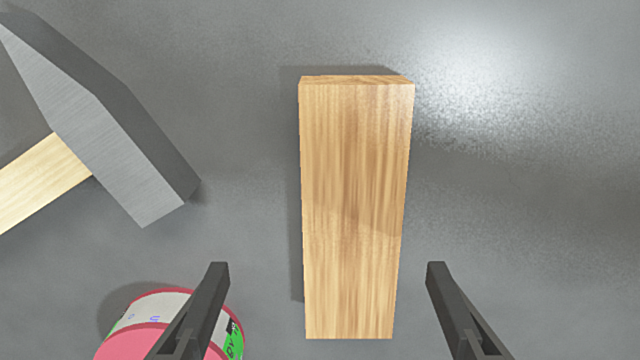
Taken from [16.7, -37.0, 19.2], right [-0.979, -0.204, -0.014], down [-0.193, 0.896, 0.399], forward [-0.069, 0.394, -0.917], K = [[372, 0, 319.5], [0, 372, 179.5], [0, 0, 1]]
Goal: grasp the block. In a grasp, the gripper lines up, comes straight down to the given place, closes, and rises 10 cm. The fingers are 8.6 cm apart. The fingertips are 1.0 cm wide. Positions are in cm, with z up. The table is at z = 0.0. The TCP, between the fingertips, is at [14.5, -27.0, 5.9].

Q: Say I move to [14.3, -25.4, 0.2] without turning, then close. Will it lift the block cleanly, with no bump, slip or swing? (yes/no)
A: yes
